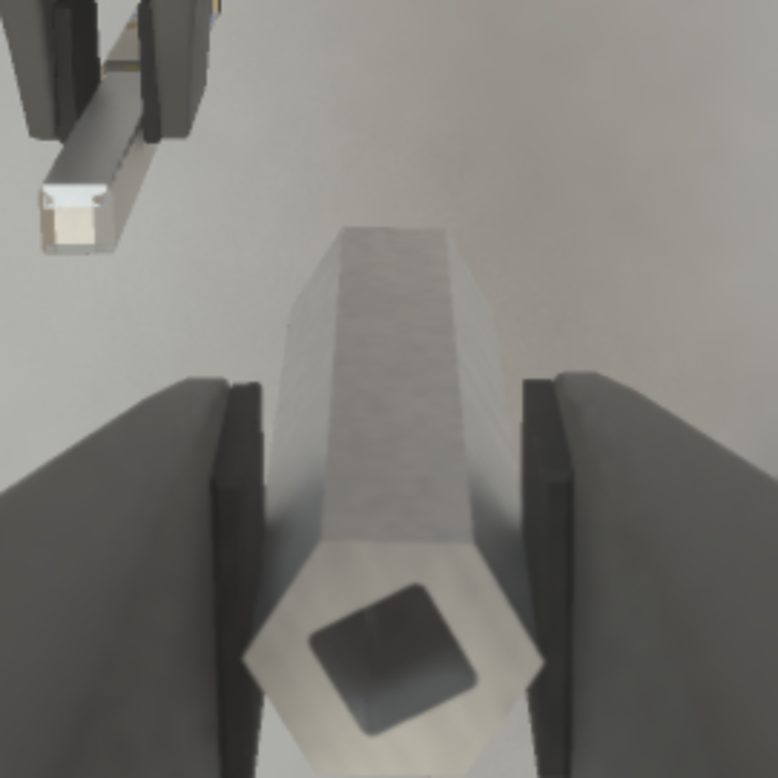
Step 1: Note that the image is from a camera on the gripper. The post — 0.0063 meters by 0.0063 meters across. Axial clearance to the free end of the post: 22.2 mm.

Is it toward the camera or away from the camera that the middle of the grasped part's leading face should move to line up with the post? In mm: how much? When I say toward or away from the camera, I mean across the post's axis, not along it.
7.3 mm away
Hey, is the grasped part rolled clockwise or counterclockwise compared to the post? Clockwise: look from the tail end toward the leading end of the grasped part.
counterclockwise
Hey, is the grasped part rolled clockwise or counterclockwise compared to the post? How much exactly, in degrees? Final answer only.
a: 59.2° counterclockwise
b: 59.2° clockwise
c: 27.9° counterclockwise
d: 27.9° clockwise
c
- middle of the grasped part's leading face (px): (391, 309)
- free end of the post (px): (74, 225)
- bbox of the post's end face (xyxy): [42, 196, 106, 254]
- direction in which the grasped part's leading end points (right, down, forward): [-0.03, -0.26, 0.97]
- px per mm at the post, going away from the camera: 11.0
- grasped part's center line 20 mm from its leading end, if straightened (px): (392, 419)
